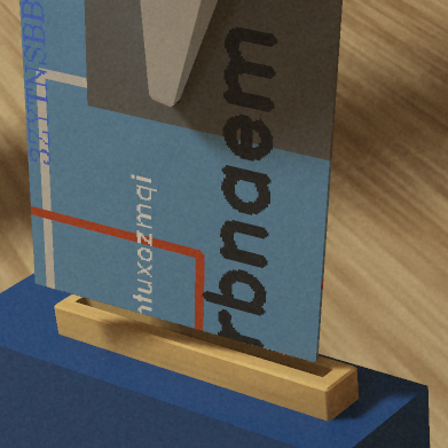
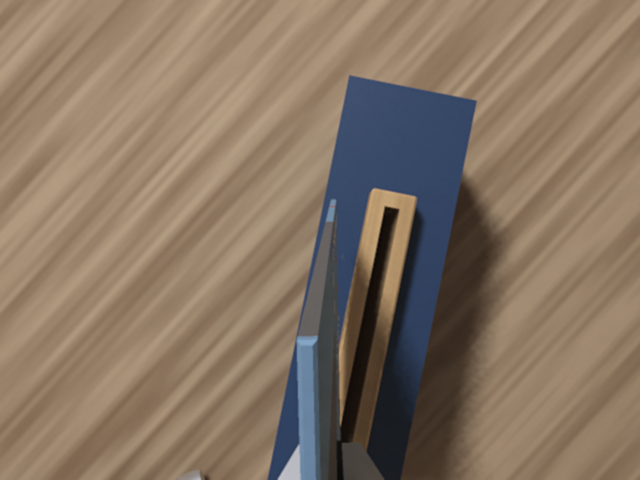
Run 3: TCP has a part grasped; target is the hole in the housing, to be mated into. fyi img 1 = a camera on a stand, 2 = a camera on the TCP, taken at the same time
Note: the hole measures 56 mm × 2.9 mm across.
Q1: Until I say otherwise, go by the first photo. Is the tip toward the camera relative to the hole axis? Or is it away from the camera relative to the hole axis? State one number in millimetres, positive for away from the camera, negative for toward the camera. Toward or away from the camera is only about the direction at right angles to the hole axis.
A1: -3.6

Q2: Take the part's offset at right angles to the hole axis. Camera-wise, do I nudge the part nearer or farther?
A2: farther

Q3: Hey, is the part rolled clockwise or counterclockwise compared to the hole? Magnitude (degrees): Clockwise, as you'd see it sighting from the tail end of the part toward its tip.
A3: Counterclockwise, 12°

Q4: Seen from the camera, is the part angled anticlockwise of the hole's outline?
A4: Yes

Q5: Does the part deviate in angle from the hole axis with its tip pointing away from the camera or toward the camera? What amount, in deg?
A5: Away, 5°

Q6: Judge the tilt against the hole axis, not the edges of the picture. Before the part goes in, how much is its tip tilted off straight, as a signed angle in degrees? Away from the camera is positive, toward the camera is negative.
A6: +5°

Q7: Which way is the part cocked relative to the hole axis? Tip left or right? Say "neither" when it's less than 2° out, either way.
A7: Left

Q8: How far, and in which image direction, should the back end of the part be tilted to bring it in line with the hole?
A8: 6° to the left
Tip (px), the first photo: (171, 321)
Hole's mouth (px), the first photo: (196, 333)
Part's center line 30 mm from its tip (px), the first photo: (171, 164)
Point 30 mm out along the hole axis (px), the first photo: (178, 175)
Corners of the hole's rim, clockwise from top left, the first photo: (74, 301), (85, 295), (333, 369), (322, 377)
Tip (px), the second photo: (336, 346)
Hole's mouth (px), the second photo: (363, 351)
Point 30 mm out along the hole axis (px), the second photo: (375, 386)
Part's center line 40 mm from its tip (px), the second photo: (333, 446)
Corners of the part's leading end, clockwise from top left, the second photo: (331, 207), (336, 207), (341, 478), (336, 478)
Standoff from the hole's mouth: 5.0 mm
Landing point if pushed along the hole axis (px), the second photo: (335, 342)
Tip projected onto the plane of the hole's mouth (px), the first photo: (174, 346)

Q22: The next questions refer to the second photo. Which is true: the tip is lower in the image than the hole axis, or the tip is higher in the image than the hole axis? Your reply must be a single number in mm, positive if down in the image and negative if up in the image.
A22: -1.6

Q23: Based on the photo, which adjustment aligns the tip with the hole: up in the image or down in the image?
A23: Down
